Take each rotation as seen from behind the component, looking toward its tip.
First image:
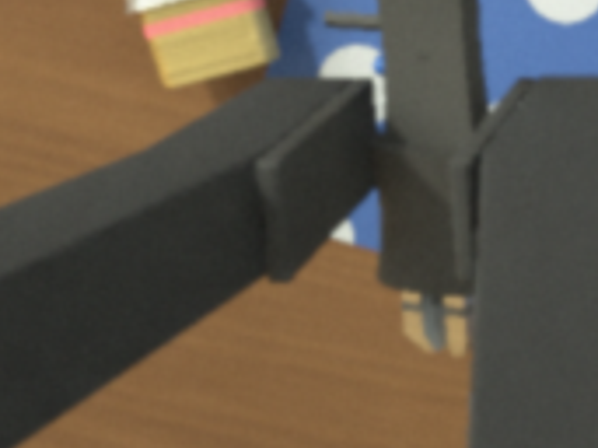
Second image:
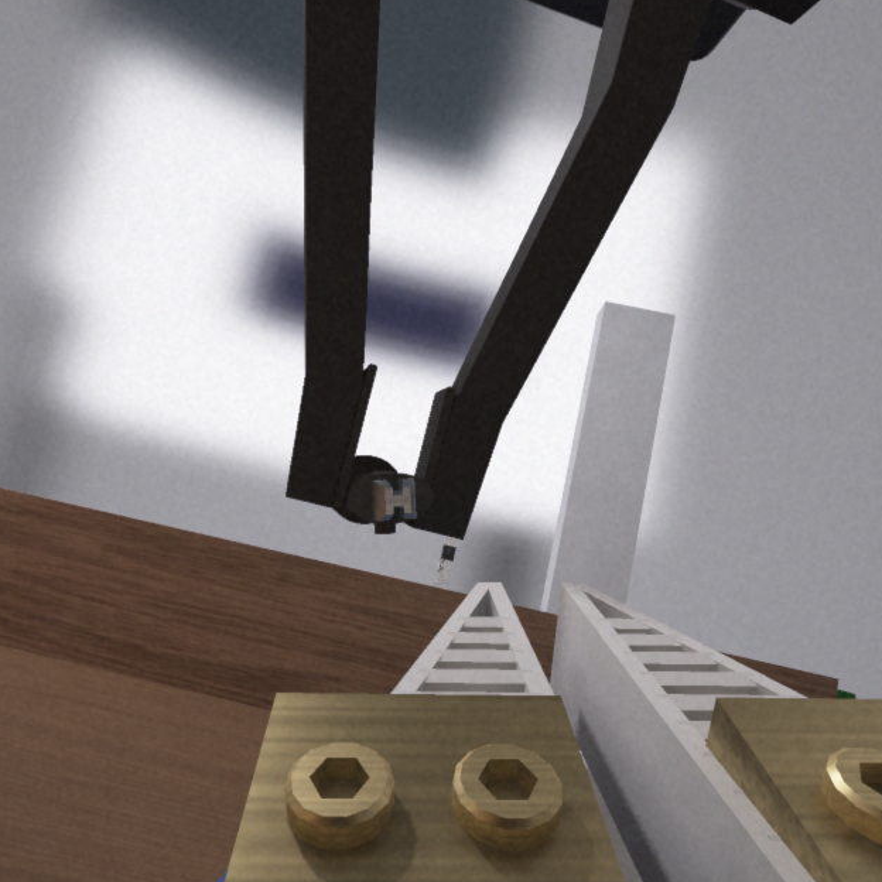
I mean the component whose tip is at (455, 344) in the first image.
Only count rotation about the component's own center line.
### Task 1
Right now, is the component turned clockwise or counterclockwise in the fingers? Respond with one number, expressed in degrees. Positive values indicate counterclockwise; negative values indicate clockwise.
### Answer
-17

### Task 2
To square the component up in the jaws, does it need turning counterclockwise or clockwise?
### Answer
Counterclockwise
